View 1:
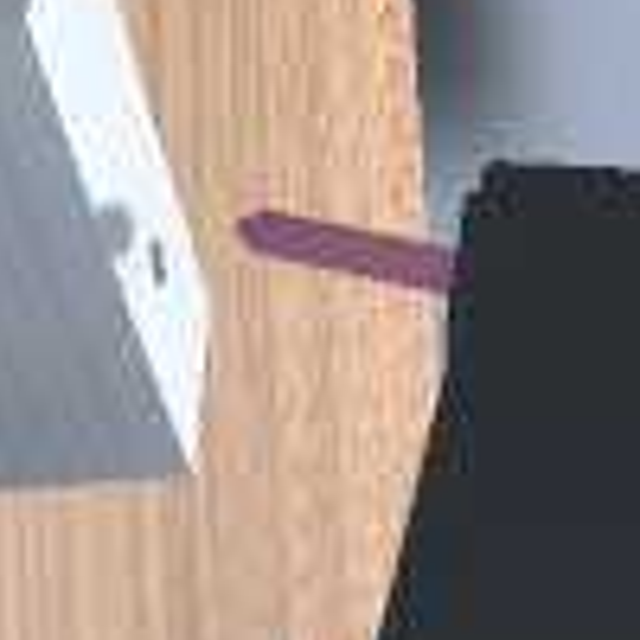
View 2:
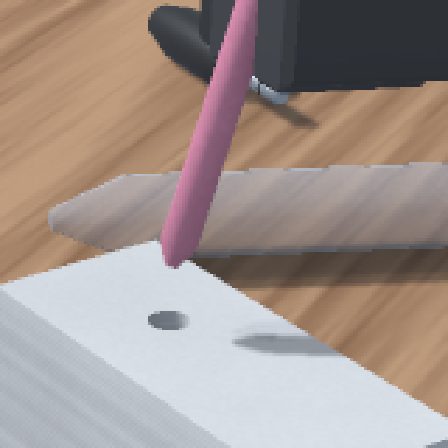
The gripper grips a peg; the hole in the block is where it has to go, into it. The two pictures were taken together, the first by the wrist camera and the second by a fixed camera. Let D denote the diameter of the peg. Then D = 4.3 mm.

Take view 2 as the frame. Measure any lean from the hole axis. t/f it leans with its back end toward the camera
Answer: false

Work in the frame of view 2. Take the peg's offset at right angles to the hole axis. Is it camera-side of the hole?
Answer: Yes.

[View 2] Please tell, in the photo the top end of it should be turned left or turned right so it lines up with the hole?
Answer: left

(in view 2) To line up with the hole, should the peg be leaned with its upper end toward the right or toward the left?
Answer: Its upper end should be leaned toward the left.
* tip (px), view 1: (239, 226)
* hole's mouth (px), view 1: (158, 262)
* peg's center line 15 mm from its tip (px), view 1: (385, 258)
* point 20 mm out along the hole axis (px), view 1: (364, 241)
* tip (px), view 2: (171, 266)
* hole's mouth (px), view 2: (169, 320)
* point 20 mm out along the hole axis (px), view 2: (174, 162)
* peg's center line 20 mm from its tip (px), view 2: (225, 98)
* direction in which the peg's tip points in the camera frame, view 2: [-0.29, 0.93, 0.20]
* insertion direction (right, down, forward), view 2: [-0.02, 0.89, 0.45]
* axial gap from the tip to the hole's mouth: 8.3 mm
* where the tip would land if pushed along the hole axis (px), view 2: (169, 330)
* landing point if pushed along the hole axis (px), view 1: (154, 235)

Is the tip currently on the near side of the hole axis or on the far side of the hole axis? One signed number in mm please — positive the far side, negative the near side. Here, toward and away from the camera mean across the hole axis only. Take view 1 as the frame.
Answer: -0.3
